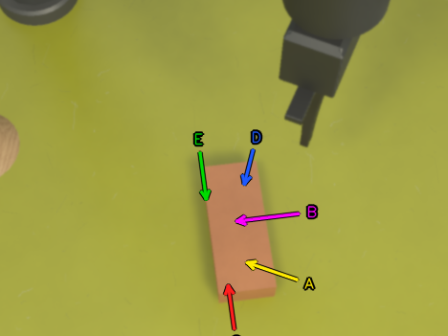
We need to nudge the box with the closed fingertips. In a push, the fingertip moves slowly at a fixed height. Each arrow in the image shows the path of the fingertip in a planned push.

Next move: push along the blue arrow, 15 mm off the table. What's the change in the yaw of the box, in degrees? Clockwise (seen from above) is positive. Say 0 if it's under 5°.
0
